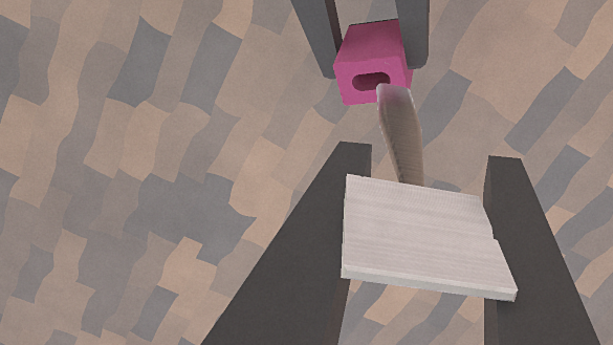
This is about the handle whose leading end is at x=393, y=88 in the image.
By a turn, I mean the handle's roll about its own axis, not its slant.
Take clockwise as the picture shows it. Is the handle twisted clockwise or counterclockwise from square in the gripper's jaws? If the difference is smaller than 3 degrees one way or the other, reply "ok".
Clockwise

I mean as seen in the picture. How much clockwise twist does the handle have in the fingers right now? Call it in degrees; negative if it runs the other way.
7.9

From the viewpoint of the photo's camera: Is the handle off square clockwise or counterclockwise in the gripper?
Clockwise
